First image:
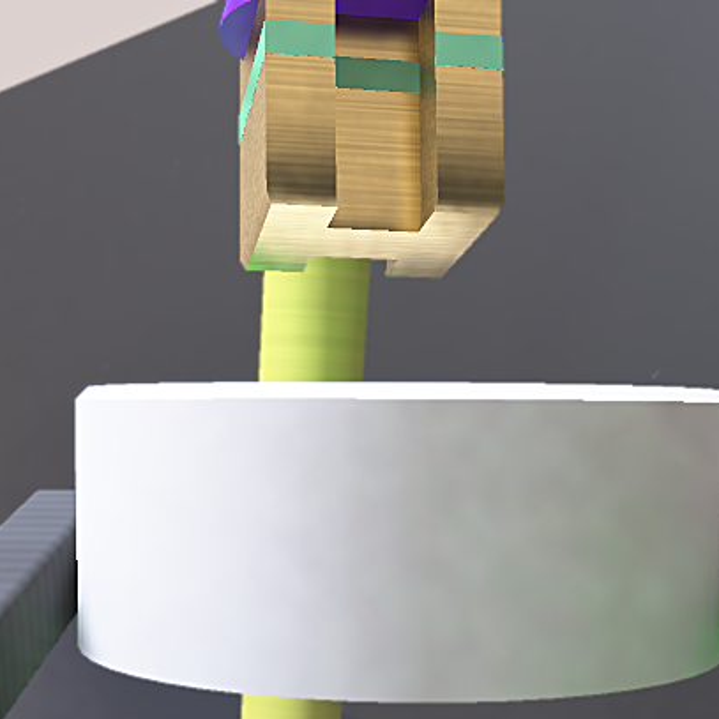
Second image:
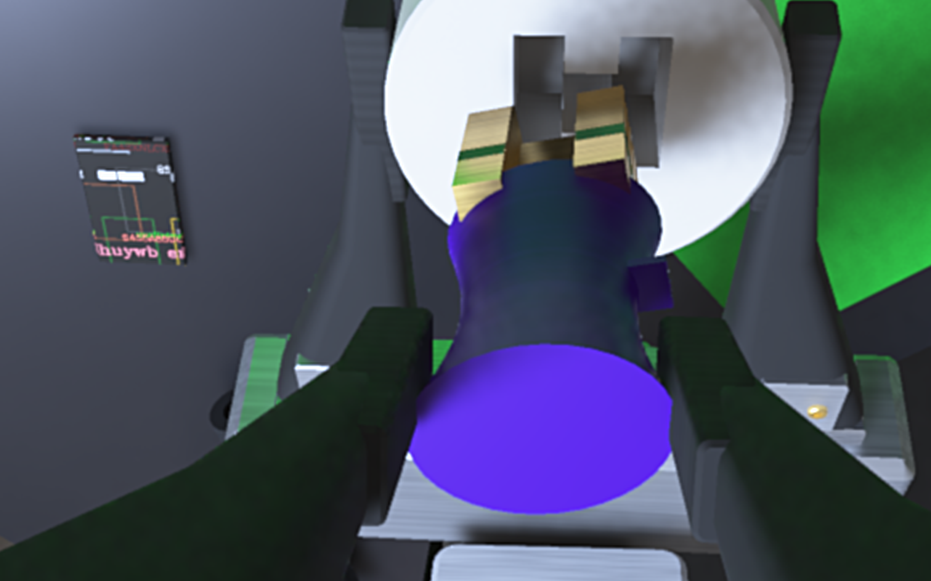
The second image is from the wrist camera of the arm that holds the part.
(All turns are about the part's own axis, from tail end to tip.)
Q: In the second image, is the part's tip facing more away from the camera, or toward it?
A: away
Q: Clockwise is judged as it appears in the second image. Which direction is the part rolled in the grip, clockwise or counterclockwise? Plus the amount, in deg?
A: 13° counterclockwise
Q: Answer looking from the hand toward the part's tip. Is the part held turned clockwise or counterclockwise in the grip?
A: counterclockwise
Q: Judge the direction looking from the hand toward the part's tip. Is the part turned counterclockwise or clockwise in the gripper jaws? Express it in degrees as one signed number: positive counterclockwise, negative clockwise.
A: +13
